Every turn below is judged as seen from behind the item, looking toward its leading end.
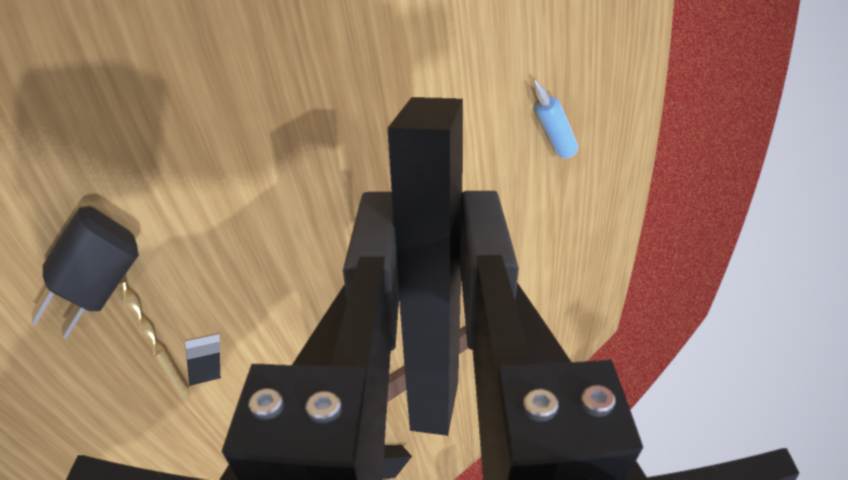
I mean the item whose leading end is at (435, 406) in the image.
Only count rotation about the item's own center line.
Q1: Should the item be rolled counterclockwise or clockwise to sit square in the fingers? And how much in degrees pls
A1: 11° counterclockwise
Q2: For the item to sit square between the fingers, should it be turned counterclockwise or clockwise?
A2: Counterclockwise
